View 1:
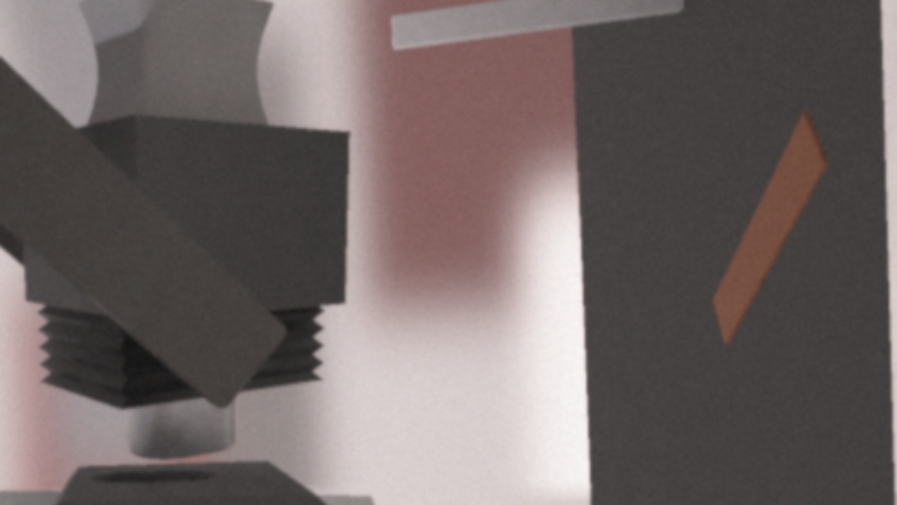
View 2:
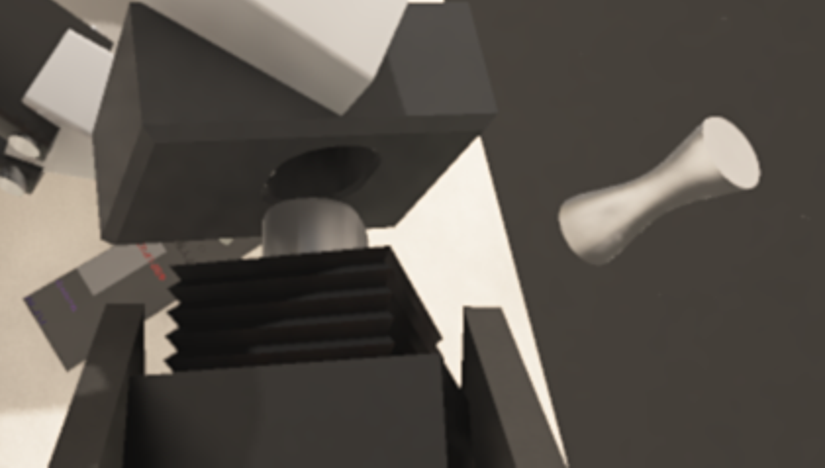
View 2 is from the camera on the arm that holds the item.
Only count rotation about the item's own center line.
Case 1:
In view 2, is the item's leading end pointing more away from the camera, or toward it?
Away
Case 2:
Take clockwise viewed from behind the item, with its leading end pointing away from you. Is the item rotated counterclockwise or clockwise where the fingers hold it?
Counterclockwise
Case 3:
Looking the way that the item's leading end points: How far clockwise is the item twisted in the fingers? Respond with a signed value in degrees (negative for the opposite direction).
-15.8
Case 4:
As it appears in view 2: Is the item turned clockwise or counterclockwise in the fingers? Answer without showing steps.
Counterclockwise
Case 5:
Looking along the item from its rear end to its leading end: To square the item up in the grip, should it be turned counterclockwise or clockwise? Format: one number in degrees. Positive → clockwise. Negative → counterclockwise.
15.8
